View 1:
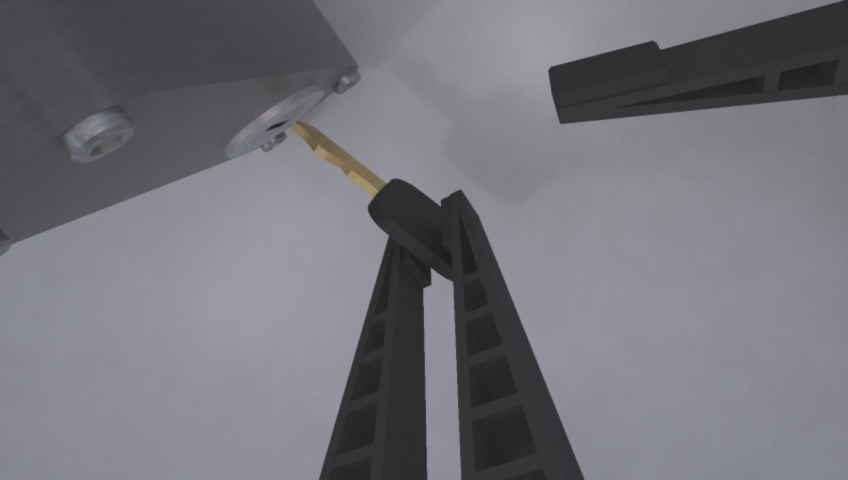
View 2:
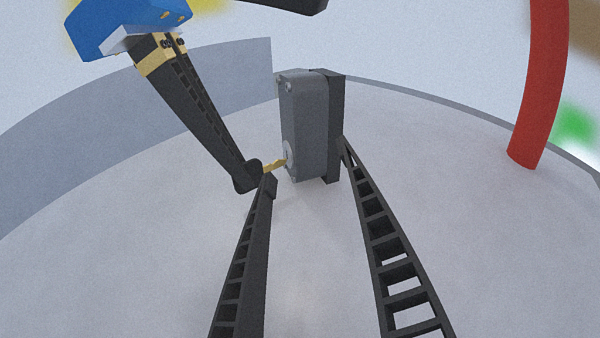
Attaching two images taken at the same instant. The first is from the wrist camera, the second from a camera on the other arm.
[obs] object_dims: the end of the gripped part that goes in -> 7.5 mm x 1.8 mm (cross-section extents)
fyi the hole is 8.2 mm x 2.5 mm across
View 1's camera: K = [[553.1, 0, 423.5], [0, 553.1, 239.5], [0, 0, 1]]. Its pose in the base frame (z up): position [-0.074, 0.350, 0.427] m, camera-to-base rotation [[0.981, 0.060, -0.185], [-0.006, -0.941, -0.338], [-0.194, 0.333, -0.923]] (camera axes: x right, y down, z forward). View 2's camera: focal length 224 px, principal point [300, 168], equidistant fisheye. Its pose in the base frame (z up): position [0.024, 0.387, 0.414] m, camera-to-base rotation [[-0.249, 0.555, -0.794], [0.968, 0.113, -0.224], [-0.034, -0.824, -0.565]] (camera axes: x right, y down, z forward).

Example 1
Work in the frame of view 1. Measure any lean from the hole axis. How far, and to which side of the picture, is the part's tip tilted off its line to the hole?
16° to the left

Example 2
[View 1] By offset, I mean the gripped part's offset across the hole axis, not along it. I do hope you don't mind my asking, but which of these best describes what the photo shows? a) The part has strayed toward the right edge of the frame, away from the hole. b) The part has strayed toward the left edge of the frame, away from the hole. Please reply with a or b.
a

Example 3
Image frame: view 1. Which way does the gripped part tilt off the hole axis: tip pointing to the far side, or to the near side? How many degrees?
7° to the far side

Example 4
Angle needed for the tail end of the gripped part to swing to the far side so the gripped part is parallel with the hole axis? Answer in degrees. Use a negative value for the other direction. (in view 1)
7

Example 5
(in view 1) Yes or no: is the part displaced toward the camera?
No

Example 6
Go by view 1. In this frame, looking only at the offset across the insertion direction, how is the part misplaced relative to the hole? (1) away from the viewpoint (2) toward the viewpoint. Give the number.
1

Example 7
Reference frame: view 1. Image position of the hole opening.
[277, 125]

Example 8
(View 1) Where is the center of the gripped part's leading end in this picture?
[294, 124]

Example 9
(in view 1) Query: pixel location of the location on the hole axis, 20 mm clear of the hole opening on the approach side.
[336, 204]

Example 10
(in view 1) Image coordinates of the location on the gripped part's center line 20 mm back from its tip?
[370, 183]

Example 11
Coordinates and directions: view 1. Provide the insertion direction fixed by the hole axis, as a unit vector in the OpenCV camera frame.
[-0.57, -0.80, -0.17]

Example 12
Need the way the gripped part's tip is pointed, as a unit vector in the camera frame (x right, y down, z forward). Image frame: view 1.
[-0.79, -0.61, -0.06]

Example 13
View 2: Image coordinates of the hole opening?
[286, 154]

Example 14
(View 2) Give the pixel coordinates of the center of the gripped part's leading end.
[286, 159]

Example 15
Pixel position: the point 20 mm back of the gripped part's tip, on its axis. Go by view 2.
[265, 168]

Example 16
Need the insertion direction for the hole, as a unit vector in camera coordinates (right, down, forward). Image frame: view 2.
[0.93, -0.23, 0.28]

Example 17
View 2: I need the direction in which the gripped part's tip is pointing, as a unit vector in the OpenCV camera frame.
[0.78, -0.38, 0.50]

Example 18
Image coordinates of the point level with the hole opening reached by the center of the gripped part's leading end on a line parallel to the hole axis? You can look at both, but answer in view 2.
[287, 159]

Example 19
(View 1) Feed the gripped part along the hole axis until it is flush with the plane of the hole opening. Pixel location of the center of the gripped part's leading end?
[290, 118]

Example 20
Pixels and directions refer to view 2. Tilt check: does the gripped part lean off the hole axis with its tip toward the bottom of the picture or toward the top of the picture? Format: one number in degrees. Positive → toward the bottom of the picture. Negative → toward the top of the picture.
-10

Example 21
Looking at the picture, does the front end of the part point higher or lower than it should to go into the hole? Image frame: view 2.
higher
